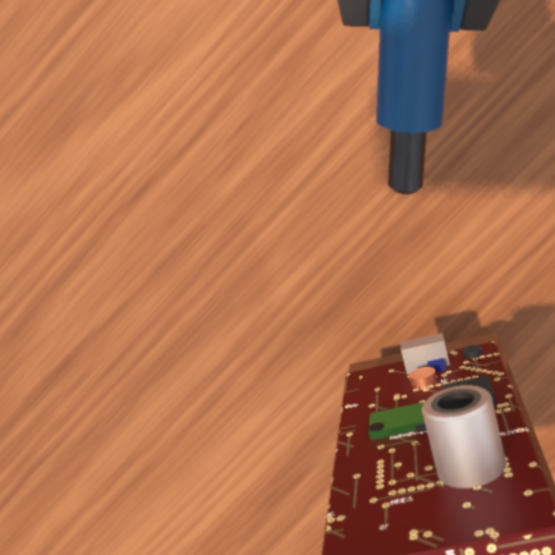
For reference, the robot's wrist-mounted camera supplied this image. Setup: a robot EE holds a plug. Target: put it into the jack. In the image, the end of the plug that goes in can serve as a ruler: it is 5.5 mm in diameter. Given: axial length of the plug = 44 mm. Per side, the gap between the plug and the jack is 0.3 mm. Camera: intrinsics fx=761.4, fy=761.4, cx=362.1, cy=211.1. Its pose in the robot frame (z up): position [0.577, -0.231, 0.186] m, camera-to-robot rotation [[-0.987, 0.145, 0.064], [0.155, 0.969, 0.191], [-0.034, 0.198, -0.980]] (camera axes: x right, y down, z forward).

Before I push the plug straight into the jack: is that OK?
Not yet. Swing the plug's back end 15.3 degrees left and 14.9 degrees away from the camera, pivoting on its leading end. Move the plug 0.002 m toward the camera. Then push it straight in.

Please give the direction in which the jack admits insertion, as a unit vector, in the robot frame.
[-0.08, 1.00, 0.00]

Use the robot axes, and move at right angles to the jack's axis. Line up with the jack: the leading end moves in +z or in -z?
+z

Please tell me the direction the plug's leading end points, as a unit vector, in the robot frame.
[0.19, 0.95, -0.24]

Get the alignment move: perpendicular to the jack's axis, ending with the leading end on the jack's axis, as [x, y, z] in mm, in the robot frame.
[-0.2, 0.0, 2.3]
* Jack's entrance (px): (455, 400)
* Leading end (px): (405, 189)
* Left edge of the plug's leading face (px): (392, 189)
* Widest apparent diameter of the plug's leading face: 25 px
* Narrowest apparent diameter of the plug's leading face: 10 px
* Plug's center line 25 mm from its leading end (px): (414, 26)
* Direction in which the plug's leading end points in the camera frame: [-0.03, 0.90, 0.43]
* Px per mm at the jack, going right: 6.3
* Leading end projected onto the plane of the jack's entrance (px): (453, 394)
